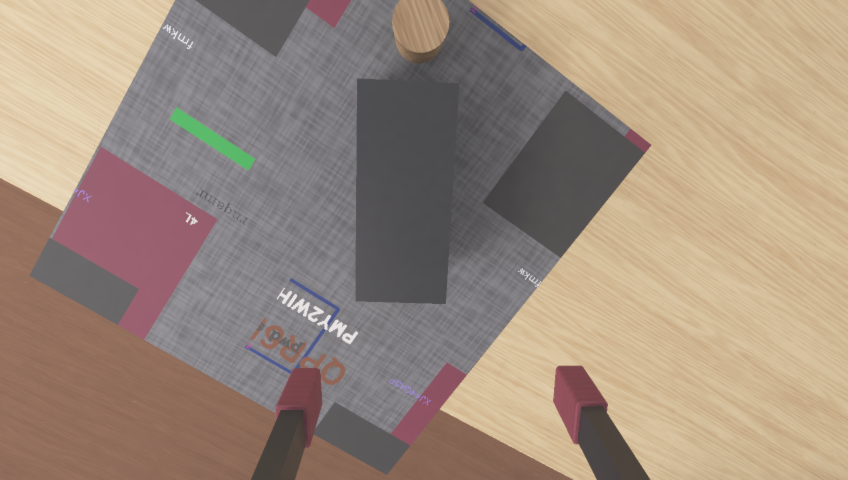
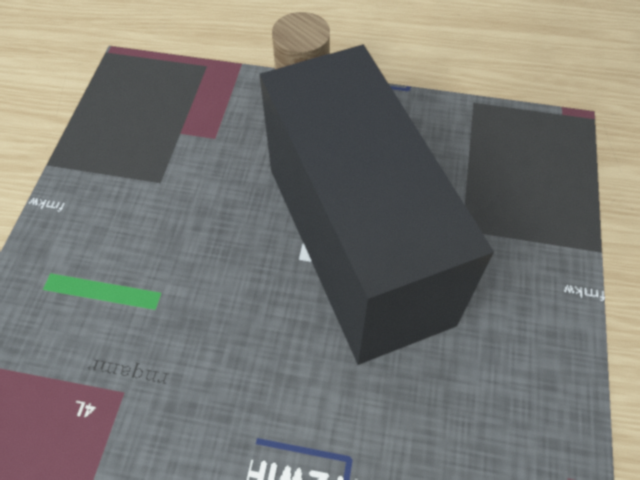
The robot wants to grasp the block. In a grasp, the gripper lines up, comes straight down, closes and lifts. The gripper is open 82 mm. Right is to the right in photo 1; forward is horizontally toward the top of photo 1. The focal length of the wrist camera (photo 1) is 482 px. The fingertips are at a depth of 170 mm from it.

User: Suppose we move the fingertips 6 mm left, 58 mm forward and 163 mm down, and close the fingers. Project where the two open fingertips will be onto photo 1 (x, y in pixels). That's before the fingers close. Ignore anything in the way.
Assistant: (351, 166) and (478, 166)

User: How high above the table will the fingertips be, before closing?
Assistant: 47 mm

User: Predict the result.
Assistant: It's held firmly, and lifts cleanly.

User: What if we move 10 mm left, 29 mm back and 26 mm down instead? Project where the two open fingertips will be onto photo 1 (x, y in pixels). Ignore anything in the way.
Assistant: (313, 415) and (508, 412)

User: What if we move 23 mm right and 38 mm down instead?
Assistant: (391, 336) and (581, 335)

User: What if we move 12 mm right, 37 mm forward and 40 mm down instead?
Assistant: (363, 253) and (561, 252)
